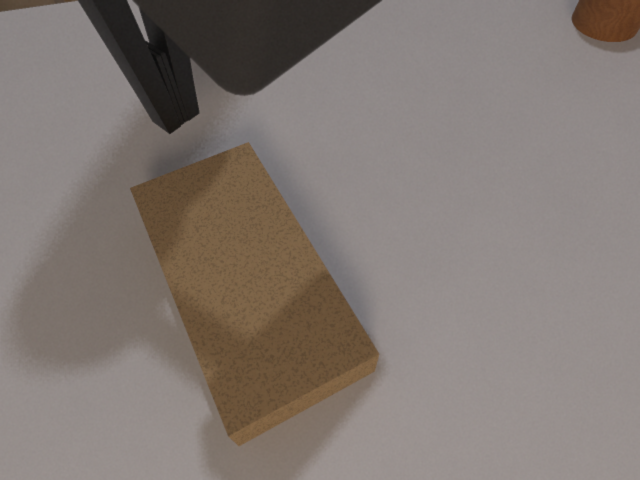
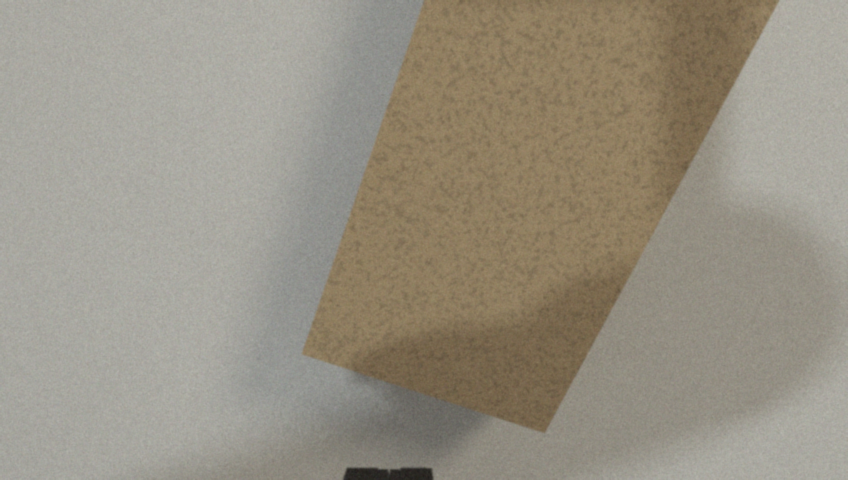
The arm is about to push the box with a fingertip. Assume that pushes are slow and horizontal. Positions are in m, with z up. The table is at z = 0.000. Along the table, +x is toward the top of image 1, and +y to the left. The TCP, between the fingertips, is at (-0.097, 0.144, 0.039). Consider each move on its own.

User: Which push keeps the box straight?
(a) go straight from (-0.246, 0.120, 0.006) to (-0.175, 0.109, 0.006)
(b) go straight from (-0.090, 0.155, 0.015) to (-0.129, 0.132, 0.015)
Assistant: (b)

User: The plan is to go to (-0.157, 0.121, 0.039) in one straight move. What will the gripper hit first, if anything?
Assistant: Nothing

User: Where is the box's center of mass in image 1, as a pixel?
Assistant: (244, 273)

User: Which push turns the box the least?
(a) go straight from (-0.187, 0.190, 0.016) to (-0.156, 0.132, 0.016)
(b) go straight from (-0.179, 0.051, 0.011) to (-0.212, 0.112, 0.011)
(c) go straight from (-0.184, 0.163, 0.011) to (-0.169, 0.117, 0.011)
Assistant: (c)

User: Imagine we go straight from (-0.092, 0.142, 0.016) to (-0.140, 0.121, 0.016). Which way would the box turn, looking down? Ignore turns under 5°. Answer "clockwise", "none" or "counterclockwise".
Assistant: none

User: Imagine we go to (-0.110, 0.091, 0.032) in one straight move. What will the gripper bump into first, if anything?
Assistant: Nothing

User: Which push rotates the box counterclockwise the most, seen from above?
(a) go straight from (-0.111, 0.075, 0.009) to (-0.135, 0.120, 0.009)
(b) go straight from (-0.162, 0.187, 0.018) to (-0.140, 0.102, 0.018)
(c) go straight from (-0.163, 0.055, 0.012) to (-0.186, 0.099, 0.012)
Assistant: (a)

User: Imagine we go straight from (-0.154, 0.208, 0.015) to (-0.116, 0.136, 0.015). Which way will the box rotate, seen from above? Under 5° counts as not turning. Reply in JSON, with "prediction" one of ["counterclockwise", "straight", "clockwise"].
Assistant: {"prediction": "clockwise"}

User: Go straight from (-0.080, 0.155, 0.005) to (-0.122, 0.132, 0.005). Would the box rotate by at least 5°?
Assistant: No.

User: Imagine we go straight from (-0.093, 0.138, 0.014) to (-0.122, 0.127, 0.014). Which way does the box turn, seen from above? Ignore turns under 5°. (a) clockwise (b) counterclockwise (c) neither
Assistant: c
